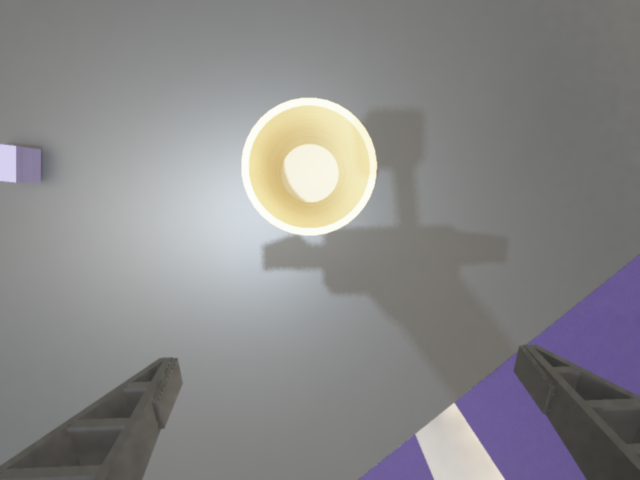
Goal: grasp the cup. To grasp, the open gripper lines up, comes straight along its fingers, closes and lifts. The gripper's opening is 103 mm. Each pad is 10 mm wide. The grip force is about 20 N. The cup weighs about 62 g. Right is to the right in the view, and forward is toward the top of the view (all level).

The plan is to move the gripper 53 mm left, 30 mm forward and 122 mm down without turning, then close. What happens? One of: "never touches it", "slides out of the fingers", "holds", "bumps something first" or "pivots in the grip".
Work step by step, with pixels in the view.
Open fingertips: (157, 229) and (328, 224)
Their height above the table: 74 mm
Way in: a finger hits the cup at (330, 230).
Answer: bumps something first
